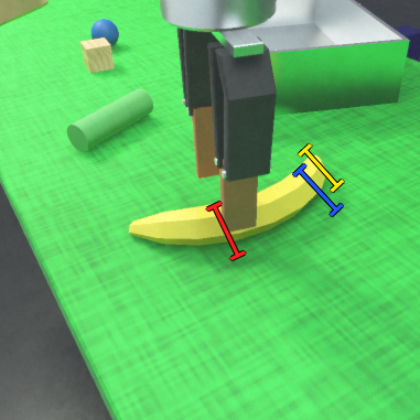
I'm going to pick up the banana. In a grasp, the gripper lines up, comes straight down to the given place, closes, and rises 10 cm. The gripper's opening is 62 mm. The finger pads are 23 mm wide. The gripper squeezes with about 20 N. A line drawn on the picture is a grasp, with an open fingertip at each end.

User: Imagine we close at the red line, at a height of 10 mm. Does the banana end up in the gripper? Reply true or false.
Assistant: true
